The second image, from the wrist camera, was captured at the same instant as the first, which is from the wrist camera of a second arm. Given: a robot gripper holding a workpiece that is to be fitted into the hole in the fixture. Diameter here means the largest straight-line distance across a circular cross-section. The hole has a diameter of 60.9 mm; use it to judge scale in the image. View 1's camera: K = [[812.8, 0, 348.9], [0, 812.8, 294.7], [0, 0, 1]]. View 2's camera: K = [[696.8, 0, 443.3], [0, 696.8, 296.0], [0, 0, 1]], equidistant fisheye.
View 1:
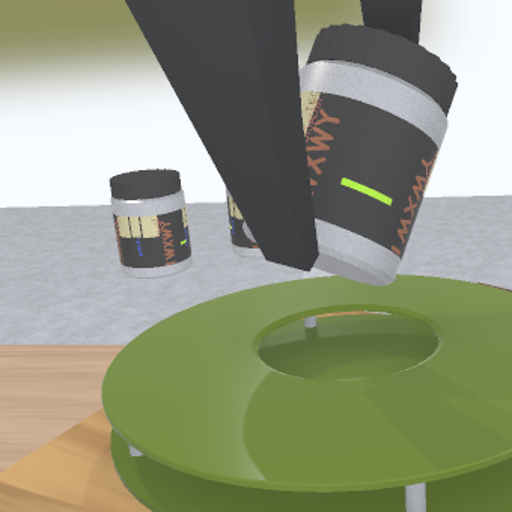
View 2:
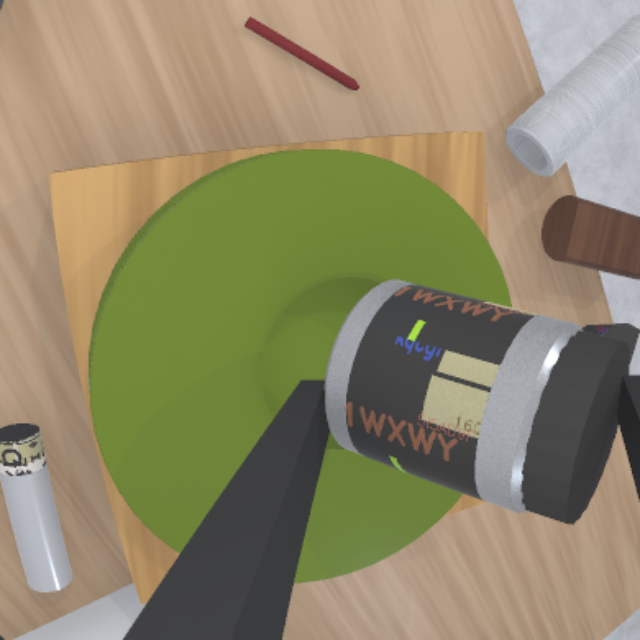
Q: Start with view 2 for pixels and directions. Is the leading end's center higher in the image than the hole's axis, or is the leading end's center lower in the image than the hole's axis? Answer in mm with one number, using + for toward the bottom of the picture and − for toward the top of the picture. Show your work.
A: Leading end at [373, 364], hole at [348, 367]
Gap along the axis ≈ 27.3 mm
Pushed straight in, it lands at [340, 342]
Its miss has a component of 25.3 px toward the top of the picture
Scale that way ≈ 2.86 px/mm
Offset = 25.3 / 2.86 = 8.8 mm
Answer: -8.8

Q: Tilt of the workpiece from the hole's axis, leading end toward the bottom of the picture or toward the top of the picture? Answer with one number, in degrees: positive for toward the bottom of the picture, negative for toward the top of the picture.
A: -7

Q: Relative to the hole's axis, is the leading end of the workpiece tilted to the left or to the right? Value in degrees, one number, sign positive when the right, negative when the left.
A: -32

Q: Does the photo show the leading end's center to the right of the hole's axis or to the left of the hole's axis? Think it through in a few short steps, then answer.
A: Leading end at [373, 364], hole at [348, 367]
Gap along the axis ≈ 27.3 mm
Pushed straight in, it lands at [340, 342]
Its miss has a component of 6.9 px to the left
Scale that way ≈ 2.8 px/mm
Offset = 6.9 / 2.8 = 2.5 mm
Answer: Left
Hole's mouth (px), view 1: [347, 338]
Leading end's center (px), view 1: [316, 260]
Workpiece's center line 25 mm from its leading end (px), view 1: [341, 189]
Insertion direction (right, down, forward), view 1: [0.05, 0.94, 0.34]
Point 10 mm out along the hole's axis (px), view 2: [359, 375]
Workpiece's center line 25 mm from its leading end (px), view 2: [447, 388]
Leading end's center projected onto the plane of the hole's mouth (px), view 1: [321, 337]

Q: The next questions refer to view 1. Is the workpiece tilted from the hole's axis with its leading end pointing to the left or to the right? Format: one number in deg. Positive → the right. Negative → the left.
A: -23

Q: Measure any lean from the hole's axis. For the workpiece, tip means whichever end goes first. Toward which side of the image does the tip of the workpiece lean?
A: Left
